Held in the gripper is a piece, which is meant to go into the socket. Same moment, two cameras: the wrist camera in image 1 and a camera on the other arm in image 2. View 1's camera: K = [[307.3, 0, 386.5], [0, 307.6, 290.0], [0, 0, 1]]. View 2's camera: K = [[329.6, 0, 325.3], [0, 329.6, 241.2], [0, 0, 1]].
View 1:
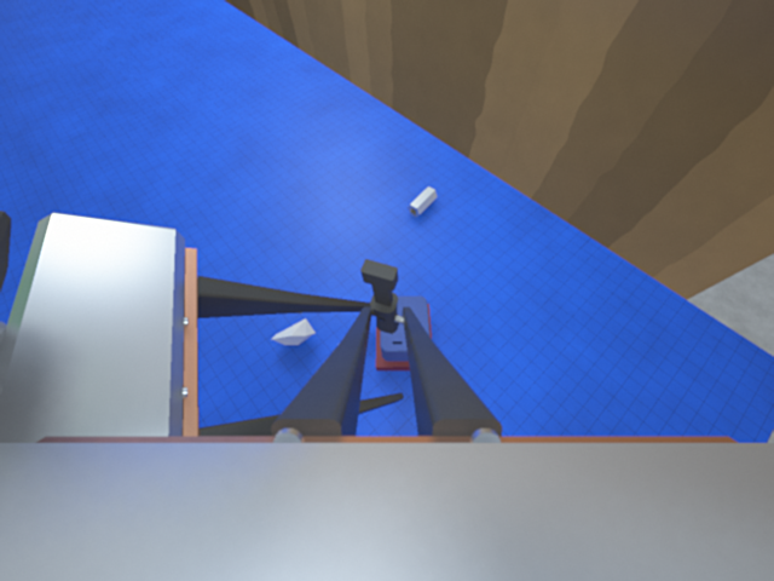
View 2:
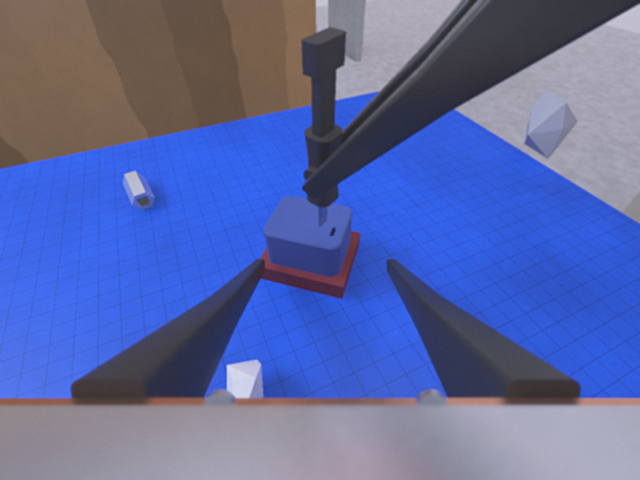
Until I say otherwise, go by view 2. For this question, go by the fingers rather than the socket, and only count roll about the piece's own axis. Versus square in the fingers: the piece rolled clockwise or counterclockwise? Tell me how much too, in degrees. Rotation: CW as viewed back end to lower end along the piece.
Can't tell exactly from this view: probably between 26 degrees clockwise and 4 degrees counterclockwise. I'd look again from closer, or from another side.
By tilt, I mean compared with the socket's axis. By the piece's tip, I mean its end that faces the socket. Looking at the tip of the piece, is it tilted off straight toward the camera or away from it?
Away
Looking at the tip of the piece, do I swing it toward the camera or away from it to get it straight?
Toward
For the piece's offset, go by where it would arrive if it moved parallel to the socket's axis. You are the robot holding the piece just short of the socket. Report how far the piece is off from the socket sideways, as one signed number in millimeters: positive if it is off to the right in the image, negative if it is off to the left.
-5.1 mm
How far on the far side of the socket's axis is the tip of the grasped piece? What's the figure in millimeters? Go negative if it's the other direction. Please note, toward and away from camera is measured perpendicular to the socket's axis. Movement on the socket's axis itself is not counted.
-3.8
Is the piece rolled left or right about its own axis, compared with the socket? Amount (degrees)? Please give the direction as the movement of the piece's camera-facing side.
Hard to tell from this view: probably between 43 degrees left and 14 degrees left. I'd look again from closer, or from another side.
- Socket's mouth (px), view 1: [397, 342]
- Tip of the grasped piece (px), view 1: [389, 332]
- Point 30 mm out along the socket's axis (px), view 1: [397, 326]
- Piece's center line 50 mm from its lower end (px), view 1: [383, 299]
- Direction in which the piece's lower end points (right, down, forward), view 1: [0.06, 0.45, 0.89]
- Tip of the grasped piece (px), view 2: [322, 223]
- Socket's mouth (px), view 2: [332, 231]
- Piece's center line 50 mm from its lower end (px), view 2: [323, 126]
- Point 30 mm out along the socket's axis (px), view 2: [333, 183]
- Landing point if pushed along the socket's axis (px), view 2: [322, 237]
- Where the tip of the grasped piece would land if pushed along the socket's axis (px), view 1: [389, 337]
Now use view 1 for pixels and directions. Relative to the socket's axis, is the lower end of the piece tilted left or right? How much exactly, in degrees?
Right, 2 degrees
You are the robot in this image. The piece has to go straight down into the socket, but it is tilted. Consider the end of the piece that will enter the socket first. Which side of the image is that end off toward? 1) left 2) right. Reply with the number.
2
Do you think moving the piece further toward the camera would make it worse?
No
